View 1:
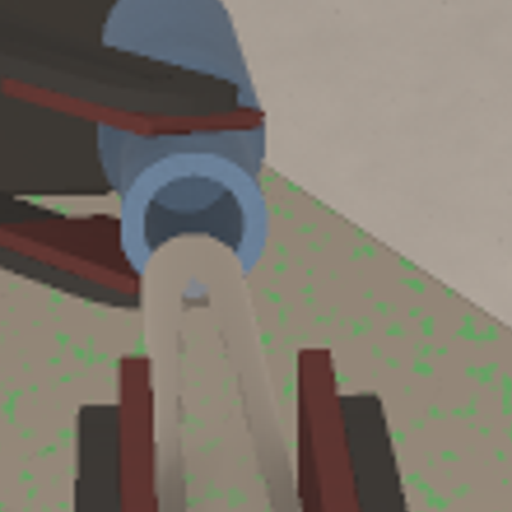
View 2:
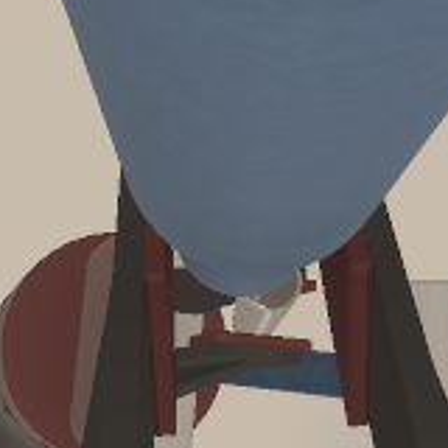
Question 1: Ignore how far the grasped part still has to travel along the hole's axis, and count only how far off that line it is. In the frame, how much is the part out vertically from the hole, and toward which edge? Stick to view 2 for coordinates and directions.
1.6 mm, toward the bottom edge

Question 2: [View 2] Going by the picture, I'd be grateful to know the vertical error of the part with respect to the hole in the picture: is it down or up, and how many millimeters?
Down, 1.6 mm

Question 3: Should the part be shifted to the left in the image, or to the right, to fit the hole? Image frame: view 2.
It should be shifted to the left.

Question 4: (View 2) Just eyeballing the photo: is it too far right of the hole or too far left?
It's too far right.

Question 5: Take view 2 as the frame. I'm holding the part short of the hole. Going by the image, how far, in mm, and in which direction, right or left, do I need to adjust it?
4.9 mm, left
